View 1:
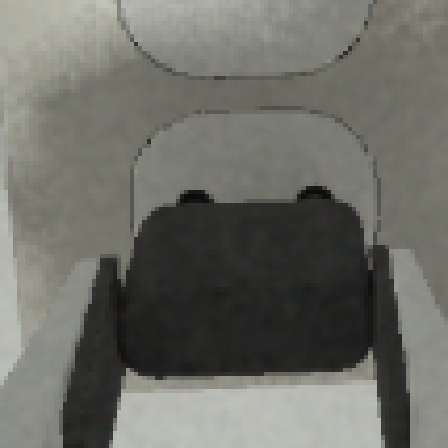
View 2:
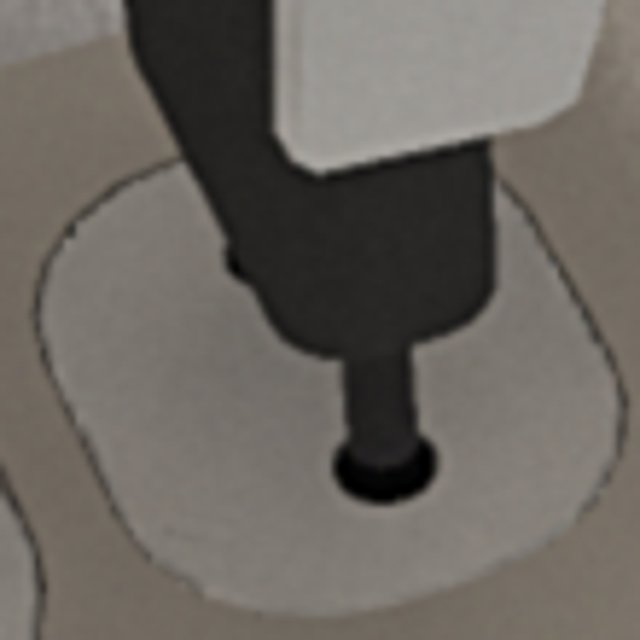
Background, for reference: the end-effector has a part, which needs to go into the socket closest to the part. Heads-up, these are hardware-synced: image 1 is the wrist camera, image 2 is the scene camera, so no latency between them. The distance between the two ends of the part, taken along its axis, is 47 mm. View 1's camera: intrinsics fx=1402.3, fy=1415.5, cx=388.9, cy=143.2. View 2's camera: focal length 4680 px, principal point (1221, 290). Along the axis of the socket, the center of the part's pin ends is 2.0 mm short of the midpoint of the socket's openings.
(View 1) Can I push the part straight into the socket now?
Yes. It's lined up and straight, so push it straight in.
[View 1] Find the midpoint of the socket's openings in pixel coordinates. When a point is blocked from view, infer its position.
(255, 206)
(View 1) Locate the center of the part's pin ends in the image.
(254, 210)
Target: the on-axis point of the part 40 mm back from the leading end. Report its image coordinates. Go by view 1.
(247, 309)
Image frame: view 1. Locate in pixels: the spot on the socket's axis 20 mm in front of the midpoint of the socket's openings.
(252, 250)
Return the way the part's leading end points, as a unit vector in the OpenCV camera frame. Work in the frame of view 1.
[-0.07, -0.28, 0.96]
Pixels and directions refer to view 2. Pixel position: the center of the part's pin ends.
(326, 336)
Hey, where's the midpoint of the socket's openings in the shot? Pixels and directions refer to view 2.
(329, 356)
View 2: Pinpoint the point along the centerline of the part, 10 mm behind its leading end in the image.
(316, 226)
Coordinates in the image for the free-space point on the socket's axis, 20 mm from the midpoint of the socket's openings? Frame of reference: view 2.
(308, 133)
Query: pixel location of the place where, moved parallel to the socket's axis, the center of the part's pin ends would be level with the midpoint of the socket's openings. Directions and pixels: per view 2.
(328, 357)
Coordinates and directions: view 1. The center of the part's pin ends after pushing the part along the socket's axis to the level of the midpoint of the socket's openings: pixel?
(255, 206)
